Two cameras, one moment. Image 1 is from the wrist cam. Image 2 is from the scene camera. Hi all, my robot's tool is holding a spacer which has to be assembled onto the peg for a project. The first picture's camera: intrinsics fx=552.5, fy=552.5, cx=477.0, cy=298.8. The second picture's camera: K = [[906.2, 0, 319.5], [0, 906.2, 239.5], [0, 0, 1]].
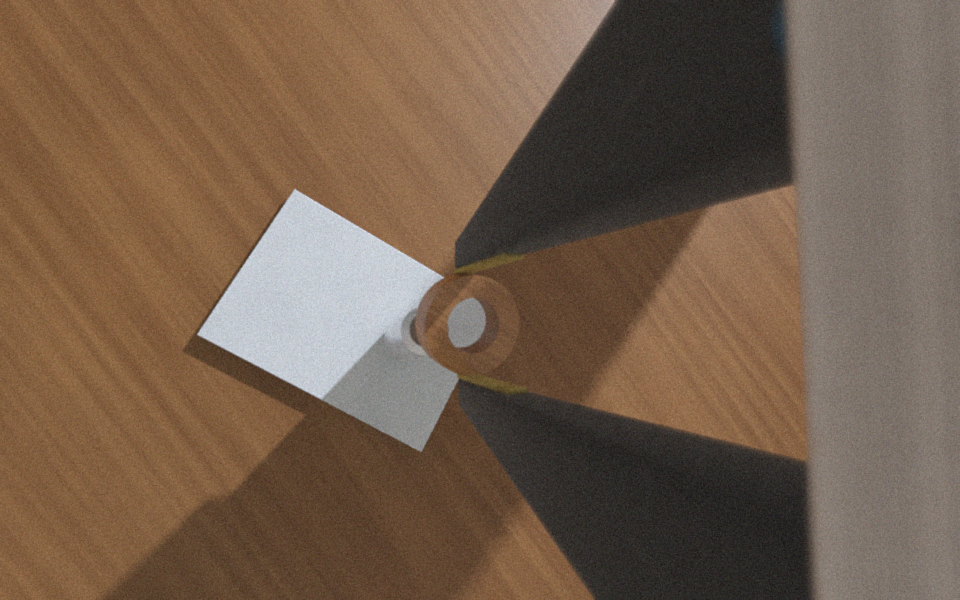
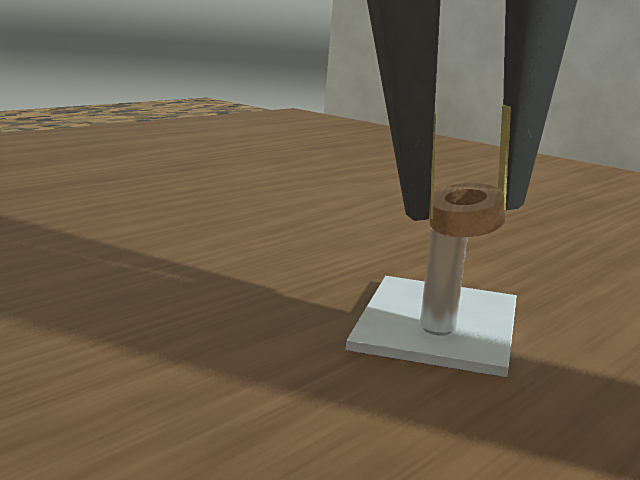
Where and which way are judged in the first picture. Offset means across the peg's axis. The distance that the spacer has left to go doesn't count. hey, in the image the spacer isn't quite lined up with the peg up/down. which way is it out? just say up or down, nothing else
up
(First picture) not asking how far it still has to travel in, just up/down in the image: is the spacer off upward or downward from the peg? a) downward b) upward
b
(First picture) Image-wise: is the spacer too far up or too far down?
Too far up
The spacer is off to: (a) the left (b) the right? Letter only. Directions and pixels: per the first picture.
b
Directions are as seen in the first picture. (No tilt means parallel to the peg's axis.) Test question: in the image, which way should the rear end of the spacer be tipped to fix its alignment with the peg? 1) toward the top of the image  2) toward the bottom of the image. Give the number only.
1
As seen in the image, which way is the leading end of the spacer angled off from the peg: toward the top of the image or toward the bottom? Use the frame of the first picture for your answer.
top
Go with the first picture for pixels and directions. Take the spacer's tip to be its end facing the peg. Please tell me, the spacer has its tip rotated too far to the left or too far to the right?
Too far to the left.
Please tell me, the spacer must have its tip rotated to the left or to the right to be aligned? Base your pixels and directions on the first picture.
To the right.
